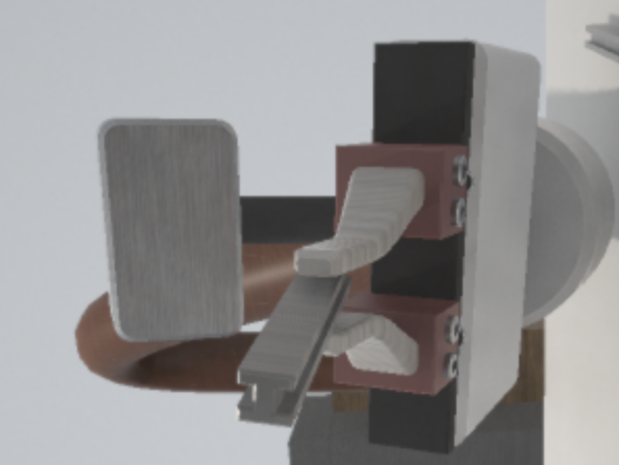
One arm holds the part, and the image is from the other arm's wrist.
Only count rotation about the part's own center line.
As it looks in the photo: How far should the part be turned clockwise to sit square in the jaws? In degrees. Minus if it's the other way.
-5
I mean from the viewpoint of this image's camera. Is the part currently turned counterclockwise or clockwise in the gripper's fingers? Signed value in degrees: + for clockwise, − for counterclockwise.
+5
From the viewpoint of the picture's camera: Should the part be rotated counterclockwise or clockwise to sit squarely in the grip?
counterclockwise
